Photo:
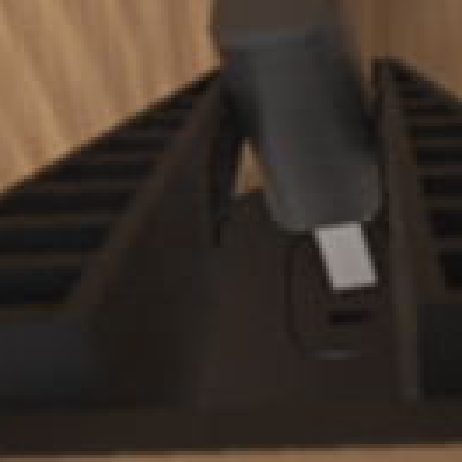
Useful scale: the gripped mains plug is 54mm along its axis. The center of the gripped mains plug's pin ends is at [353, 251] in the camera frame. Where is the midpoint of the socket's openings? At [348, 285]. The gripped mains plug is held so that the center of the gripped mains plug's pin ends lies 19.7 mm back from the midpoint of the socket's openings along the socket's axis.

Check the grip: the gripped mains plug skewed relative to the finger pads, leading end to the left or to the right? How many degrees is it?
9° right
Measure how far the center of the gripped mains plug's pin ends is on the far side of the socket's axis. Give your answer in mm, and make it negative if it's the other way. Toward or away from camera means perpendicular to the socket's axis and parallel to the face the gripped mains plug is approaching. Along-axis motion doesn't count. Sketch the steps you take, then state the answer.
Leading end at [353, 251], socket at [348, 285]
Gap along the axis ≈ 19.7 mm
Pushed straight in, it lands at [365, 322]
Its miss has a component of 39.9 px nearer to the camera
Scale that way ≈ 5.07 px/mm
Offset = 39.9 / 5.07 = 7.9 mm
Final answer: -7.9
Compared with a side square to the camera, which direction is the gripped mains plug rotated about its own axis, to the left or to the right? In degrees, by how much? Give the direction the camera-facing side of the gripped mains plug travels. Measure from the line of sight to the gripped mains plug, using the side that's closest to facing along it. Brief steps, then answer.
Across its leading end, its midline runs from [333, 254] to [372, 247]
Square to the camera, that would run from [334, 257] to [372, 245]
So it's rolled about 11° to the left
Final answer: 11° left
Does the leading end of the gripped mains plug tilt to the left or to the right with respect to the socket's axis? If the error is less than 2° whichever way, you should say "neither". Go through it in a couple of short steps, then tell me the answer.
Leading end at [353, 251]
30 mm back along its center line: [310, 111]
If it were straight, that would be at [330, 120]
The difference has a component of 17.8 px to the left
At about 7.02 px/mm, that's 17.8 / 7.02 = 2.5 mm
Its back end leans asin(2.5 / 30) = 5° that way, so its leading end points to the right
Final answer: right
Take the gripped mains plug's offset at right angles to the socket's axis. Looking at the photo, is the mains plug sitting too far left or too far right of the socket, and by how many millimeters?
Too far right, 1.9 mm
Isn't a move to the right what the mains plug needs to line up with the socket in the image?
No
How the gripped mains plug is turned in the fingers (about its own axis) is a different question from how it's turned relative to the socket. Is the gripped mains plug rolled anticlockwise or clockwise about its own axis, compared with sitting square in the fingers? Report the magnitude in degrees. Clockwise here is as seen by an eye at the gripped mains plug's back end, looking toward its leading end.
1° anticlockwise
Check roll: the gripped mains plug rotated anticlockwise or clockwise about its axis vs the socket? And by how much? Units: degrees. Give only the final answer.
0°
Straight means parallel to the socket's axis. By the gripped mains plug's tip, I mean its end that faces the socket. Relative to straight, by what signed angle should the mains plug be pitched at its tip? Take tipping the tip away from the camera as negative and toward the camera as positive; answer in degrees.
-5°
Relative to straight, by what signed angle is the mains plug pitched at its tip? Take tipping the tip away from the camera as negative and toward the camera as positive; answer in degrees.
+5°
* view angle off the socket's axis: 35°
